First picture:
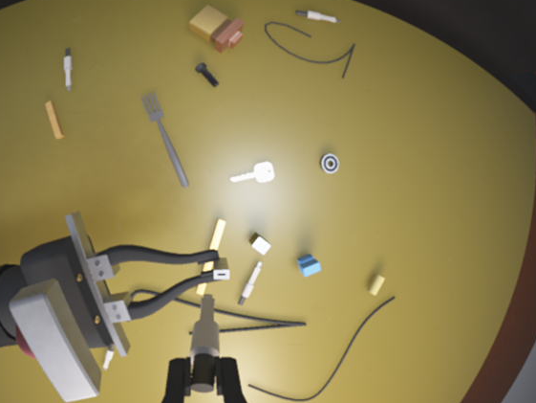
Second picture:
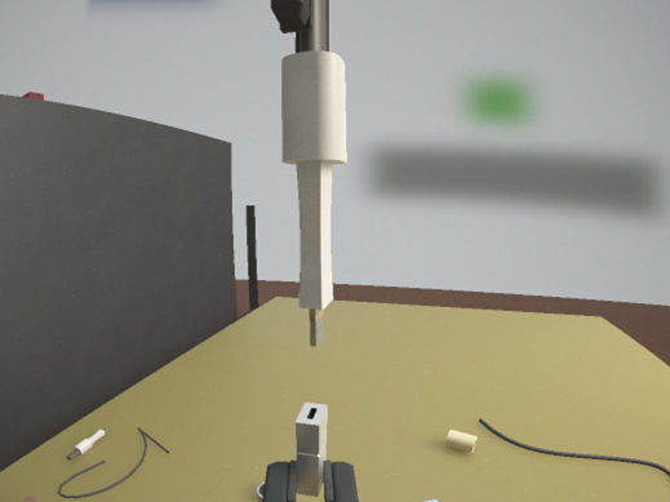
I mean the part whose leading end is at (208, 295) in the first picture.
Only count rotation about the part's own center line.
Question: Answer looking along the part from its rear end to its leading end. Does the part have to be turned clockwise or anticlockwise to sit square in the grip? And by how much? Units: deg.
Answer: 5 degrees anticlockwise
